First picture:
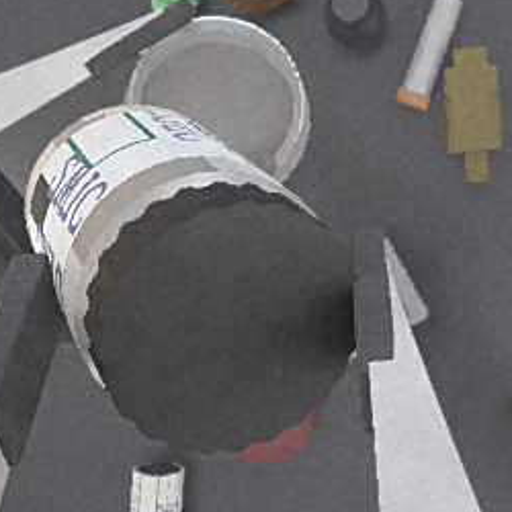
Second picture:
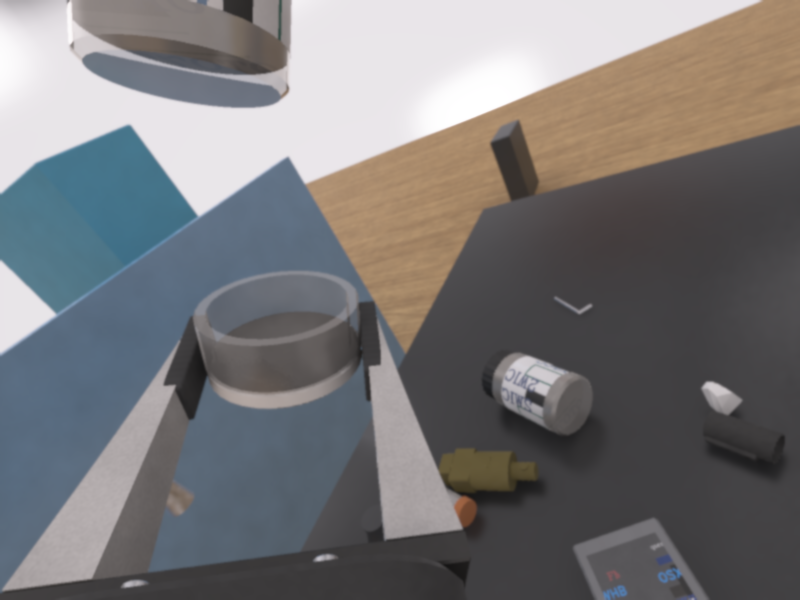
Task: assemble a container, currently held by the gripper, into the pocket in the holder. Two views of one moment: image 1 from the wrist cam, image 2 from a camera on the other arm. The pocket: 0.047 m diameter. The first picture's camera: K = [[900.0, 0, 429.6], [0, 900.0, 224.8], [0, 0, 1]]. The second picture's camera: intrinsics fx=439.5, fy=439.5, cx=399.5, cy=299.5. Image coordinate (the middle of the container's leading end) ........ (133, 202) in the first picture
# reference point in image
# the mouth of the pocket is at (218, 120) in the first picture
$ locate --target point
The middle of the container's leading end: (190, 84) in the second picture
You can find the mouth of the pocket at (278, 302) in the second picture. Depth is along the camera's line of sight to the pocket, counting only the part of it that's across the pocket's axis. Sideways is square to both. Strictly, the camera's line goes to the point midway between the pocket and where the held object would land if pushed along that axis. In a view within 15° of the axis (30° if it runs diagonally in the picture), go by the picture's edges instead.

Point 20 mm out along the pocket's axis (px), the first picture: (218, 140)
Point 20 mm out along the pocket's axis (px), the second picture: (270, 246)
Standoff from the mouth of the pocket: 66.9 mm
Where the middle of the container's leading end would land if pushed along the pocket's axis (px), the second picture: (240, 328)
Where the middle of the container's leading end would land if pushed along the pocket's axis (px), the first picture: (153, 123)
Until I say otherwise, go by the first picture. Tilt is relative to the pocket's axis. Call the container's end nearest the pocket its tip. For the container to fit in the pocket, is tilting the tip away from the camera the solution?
No
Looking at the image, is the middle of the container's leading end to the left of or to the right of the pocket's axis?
Left
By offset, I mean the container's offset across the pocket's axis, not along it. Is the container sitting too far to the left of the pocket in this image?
Yes
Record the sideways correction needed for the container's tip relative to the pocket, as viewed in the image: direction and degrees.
Right, 17°
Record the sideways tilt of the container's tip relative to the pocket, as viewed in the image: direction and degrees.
Left, 17°
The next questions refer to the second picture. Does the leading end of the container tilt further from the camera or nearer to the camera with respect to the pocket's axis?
Nearer
